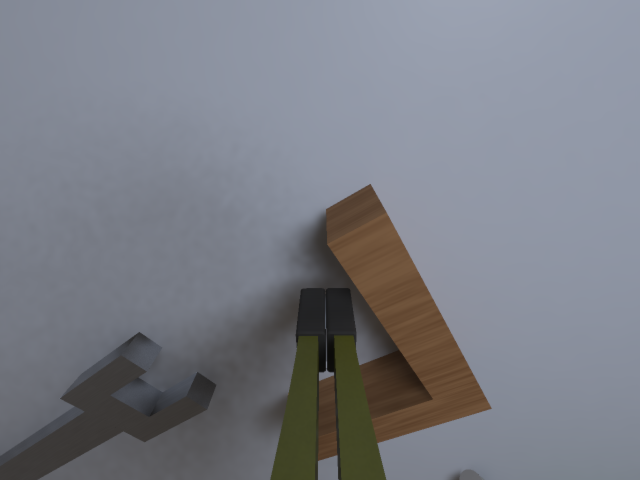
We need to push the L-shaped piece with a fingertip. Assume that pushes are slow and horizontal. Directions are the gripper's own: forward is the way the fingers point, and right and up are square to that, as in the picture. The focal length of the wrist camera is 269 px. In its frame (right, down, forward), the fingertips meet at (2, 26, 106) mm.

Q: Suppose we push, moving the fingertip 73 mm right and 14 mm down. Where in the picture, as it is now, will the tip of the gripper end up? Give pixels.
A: (503, 330)

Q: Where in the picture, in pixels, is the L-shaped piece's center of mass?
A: (386, 358)

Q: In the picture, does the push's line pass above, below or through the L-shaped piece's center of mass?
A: Above it

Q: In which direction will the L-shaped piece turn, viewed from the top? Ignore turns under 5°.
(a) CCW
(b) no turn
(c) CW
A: c
